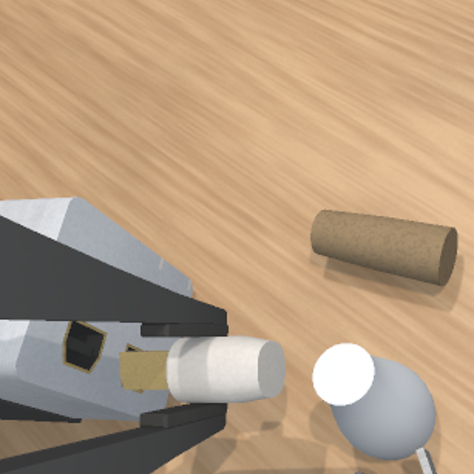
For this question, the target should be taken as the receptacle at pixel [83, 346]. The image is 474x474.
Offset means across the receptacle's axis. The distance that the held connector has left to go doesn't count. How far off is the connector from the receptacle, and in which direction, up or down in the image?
4.3 mm down

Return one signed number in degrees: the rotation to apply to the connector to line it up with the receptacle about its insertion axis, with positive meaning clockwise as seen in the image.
20

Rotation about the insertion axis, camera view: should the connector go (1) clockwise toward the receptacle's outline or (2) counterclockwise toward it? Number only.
1

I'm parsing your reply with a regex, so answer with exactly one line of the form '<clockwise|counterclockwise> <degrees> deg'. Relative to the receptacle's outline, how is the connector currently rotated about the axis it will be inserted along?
counterclockwise 20 deg

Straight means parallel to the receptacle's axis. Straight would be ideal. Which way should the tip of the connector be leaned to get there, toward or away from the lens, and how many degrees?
Toward the lens, 3°

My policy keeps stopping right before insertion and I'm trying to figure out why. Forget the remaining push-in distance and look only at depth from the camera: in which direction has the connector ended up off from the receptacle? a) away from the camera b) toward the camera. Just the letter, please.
a

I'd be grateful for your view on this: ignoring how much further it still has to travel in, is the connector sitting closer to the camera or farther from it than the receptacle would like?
farther
